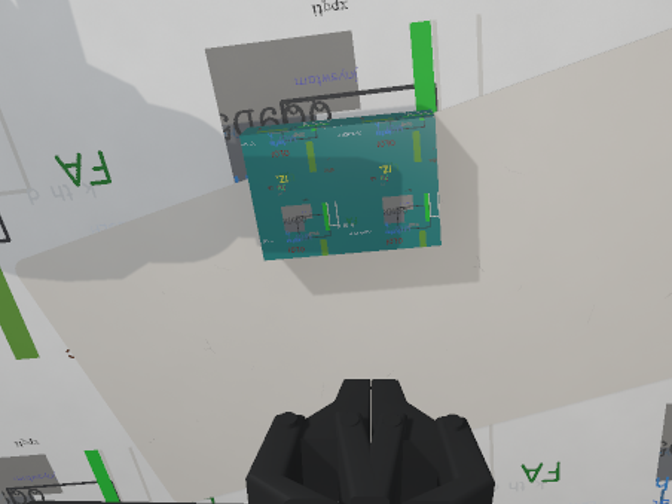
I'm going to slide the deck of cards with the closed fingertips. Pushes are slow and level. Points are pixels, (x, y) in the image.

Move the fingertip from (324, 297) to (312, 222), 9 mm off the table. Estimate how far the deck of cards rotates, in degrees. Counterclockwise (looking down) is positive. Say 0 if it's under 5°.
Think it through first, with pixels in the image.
In the image, it goes mostly up.
The center of mass is at (345, 187).
The push's line passes left of the center of mass.
Pushing up, left of the center of mass, turns it clockwise.
Answer: -14
